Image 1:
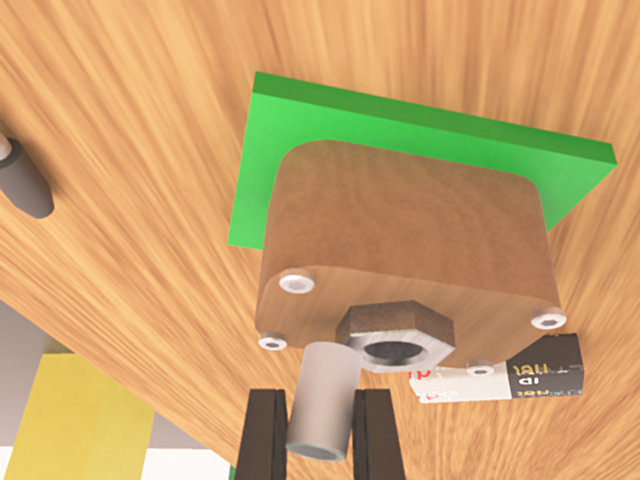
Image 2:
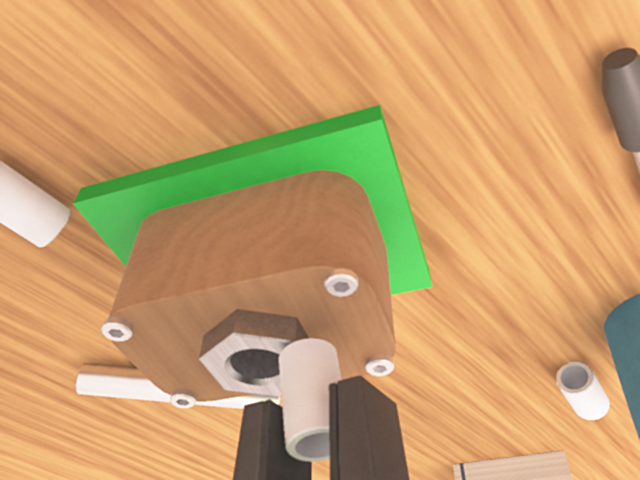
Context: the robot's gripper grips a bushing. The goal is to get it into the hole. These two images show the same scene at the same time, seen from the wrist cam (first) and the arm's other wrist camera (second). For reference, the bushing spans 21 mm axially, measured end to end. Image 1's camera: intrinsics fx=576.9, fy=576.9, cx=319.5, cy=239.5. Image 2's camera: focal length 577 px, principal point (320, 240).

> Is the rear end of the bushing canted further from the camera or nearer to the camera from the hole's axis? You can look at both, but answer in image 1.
Nearer

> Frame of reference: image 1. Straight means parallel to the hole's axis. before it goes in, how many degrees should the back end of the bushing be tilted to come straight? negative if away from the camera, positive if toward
-2°

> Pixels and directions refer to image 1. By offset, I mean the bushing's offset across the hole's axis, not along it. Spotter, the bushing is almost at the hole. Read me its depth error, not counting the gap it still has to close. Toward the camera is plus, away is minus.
+1.5 mm

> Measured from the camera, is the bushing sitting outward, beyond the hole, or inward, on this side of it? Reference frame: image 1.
Inward

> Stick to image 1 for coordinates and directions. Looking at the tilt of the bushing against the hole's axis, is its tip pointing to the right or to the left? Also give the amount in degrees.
8° right
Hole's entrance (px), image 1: (393, 354)
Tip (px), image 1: (333, 354)
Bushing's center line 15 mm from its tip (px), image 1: (320, 422)
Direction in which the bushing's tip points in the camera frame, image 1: [0.19, -0.82, 0.54]
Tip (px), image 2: (308, 357)
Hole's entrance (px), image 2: (257, 367)
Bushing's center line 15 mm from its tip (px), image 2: (315, 417)
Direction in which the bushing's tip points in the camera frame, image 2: [-0.12, -0.66, 0.74]
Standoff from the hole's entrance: 1.1 mm
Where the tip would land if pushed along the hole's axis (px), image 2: (308, 353)
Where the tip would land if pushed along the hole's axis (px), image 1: (333, 350)

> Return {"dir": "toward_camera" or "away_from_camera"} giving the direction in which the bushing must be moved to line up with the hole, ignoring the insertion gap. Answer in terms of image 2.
{"dir": "away_from_camera"}

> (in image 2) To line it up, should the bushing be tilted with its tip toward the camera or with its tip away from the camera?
Tilt it 4° with its tip toward the camera.

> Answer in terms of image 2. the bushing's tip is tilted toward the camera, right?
no
